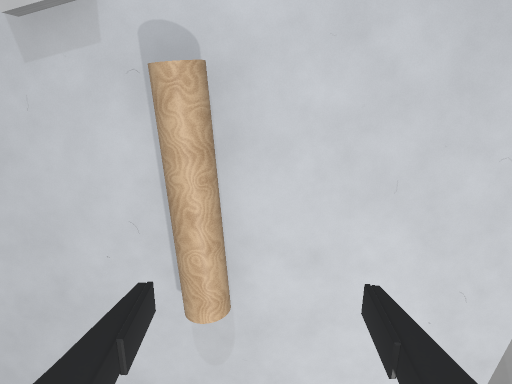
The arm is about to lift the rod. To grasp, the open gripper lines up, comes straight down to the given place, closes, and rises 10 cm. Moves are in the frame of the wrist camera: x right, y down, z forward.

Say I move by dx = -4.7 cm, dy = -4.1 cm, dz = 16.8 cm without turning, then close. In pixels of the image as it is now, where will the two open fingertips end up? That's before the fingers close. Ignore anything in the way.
[155, 179] and [237, 180]

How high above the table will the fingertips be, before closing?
1.6 cm

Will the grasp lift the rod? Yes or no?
Yes
